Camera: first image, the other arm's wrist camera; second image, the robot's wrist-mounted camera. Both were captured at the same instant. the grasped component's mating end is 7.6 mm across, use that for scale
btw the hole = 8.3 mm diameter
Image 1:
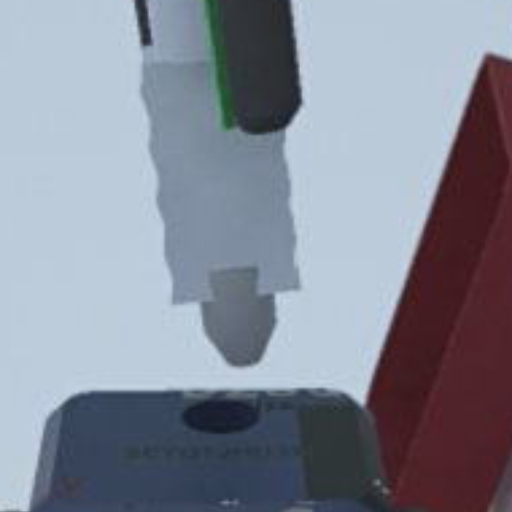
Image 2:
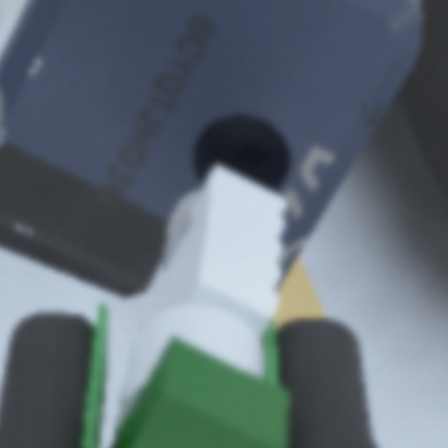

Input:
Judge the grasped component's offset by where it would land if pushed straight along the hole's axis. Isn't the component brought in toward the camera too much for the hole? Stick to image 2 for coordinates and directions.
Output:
No
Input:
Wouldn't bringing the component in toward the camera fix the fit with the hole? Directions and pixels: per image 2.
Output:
Yes
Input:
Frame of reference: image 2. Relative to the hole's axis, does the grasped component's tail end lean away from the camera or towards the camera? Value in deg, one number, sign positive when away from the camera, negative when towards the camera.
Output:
-7
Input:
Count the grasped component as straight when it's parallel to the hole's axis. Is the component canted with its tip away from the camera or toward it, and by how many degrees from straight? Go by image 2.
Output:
Tip away from the camera, 7°
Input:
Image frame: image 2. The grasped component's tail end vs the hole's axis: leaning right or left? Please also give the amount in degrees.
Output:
0°
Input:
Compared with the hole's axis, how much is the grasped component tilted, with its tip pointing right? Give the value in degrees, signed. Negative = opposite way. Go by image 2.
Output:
0
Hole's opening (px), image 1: (220, 416)
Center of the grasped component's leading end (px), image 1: (244, 359)
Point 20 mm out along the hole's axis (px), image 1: (219, 233)
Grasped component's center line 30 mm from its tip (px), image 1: (209, 67)
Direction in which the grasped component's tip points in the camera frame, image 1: [0.13, 0.83, 0.54]
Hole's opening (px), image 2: (241, 159)
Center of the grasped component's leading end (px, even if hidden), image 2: (217, 215)
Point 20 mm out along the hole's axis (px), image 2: (225, 270)
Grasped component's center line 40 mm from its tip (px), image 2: (190, 416)
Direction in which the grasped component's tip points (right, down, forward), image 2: [0.07, -0.42, 0.90]
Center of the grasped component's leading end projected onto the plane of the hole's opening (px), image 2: (223, 180)
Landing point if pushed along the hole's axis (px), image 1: (244, 418)
